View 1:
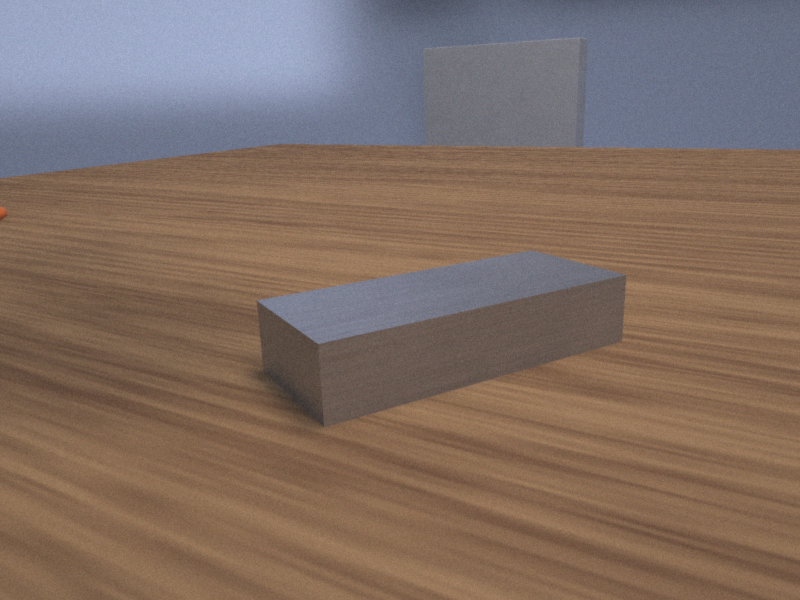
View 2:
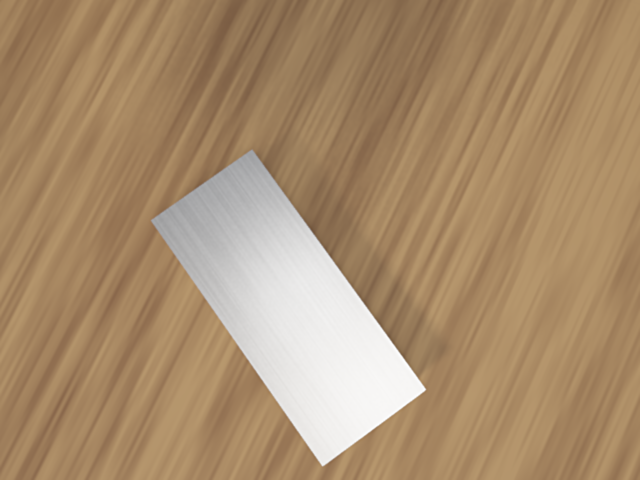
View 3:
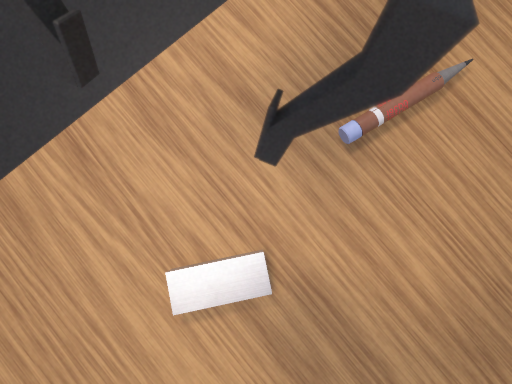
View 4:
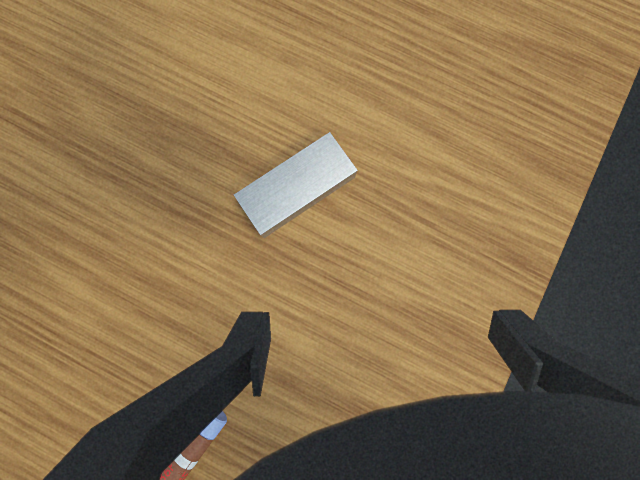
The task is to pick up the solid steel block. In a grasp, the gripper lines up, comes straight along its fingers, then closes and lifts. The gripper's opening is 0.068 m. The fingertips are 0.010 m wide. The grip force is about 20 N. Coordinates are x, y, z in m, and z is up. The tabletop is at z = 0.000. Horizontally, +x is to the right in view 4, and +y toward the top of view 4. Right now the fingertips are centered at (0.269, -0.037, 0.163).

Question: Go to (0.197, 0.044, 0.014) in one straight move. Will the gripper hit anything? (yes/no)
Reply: yes
